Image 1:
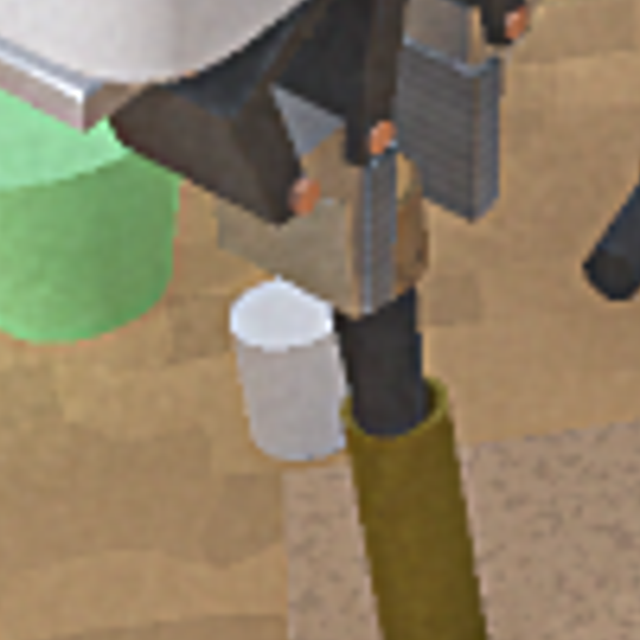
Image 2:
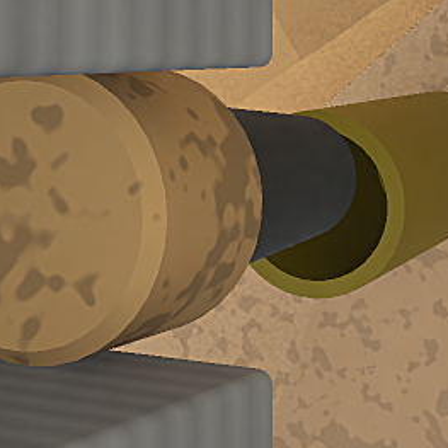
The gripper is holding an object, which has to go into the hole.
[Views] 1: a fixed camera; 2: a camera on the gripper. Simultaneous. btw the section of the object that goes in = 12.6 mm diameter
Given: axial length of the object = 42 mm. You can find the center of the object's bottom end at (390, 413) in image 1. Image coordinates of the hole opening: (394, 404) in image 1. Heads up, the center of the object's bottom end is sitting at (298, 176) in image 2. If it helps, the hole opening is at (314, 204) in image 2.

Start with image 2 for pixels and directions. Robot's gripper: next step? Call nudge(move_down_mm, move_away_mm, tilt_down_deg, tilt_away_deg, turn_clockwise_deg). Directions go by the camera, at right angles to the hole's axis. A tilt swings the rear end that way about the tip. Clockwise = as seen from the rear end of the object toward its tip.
nudge(2.6, -0.4, 3, -2, 0)
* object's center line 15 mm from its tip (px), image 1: (377, 331)
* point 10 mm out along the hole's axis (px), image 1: (384, 348)
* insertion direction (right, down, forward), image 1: [0.13, 0.88, 0.46]
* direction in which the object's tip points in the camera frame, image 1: [0.11, 0.85, 0.52]
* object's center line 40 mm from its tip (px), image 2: (40, 213)
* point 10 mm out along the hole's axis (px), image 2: (272, 218)
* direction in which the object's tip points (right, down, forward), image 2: [0.36, 0.04, 0.93]
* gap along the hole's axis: 0.5 mm
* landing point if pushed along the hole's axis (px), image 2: (300, 176)
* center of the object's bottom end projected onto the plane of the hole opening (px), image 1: (390, 416)

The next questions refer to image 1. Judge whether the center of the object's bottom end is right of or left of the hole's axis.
left

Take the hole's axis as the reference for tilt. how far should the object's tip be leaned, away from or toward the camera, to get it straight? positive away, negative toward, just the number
-4°

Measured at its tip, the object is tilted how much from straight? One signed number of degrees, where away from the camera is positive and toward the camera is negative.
+4°
